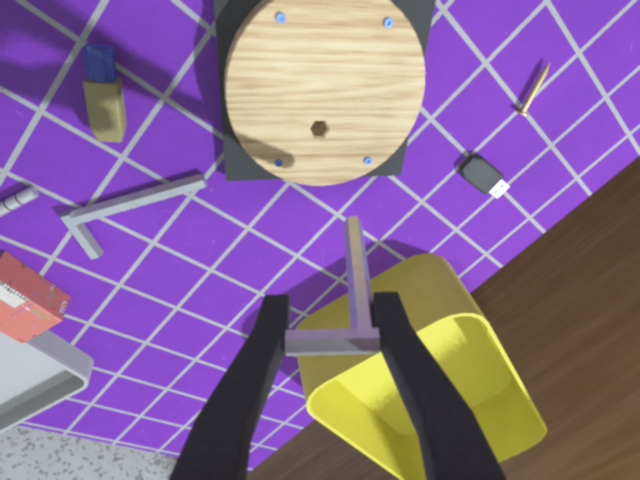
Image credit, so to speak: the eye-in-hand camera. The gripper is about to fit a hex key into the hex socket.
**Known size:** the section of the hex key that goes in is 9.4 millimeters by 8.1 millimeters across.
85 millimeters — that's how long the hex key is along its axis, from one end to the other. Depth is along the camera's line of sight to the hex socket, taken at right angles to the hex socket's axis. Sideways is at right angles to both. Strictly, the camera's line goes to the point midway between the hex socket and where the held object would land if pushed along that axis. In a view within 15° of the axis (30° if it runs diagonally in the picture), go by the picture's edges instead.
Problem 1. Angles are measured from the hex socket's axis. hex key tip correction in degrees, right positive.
-9

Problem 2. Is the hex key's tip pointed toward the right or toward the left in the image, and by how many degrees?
Toward the right, 9°

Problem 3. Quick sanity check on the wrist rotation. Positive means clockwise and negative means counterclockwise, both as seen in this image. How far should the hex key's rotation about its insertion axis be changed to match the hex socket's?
6°

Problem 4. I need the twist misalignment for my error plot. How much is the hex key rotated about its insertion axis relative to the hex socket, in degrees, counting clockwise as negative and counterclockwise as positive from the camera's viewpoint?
6°

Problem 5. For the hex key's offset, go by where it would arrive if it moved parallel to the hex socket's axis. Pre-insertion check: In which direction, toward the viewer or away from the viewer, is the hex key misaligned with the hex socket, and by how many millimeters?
Away from the viewer, 34 mm

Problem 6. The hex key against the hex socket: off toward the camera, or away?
away

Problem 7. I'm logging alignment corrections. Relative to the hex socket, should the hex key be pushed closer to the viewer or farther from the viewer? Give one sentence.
It should be pushed closer to the viewer.

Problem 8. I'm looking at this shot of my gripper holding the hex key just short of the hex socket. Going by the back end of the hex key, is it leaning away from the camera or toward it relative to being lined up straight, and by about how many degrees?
Toward the camera, 8°

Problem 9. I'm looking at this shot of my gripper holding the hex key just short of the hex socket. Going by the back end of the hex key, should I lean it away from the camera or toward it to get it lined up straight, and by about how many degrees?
Away from the camera, 8°

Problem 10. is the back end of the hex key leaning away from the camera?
no
